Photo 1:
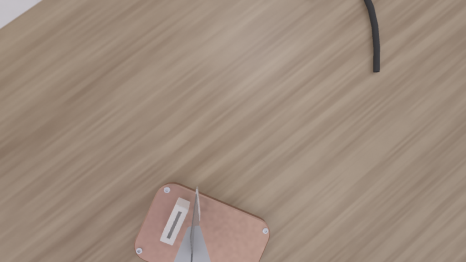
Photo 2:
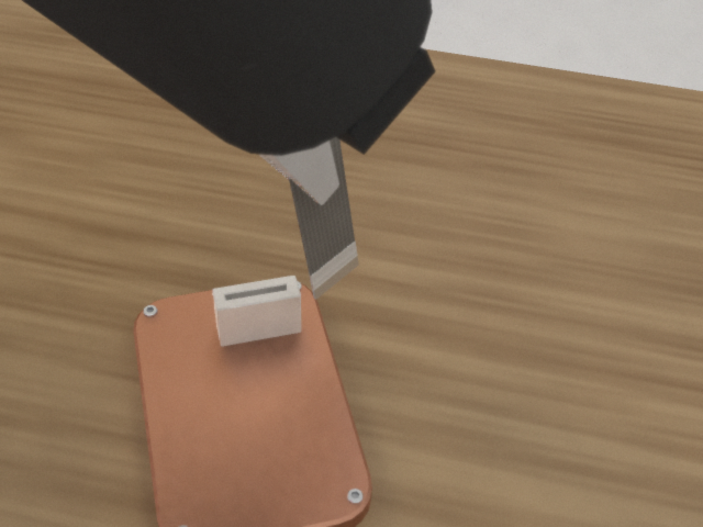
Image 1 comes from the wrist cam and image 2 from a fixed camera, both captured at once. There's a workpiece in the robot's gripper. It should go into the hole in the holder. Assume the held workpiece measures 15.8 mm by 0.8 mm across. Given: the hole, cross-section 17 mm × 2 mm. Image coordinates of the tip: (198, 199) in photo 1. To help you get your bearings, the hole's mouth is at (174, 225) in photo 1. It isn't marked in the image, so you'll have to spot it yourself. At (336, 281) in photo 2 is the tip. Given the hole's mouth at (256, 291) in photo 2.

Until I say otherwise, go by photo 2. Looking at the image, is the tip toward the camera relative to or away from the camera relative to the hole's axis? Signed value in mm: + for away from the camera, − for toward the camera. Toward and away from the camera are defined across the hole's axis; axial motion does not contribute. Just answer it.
-2.2
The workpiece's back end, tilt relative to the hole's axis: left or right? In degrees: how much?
Left, 7°
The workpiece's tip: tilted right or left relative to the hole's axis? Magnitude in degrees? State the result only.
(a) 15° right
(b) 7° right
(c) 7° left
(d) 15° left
b
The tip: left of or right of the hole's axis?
Right
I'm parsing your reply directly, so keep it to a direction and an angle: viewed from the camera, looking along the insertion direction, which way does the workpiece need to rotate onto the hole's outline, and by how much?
clockwise 29°
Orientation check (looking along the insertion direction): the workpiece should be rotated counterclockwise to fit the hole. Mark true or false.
False
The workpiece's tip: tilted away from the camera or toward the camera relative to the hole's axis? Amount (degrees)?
Away, 4°
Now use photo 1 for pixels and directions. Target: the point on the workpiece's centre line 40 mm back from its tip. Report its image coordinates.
(194, 240)
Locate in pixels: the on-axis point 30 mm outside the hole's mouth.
(166, 250)
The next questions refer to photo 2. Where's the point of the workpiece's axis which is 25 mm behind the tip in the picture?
(325, 218)
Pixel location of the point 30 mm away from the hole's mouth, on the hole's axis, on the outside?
(250, 211)
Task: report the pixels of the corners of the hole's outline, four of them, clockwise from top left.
(224, 294), (286, 283), (288, 289), (225, 299)
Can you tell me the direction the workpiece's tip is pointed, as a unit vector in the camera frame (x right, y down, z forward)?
[0.10, 0.63, 0.77]
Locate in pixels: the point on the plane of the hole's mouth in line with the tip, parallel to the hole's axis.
(336, 295)
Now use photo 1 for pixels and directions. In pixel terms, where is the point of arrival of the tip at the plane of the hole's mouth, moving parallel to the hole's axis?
(198, 196)
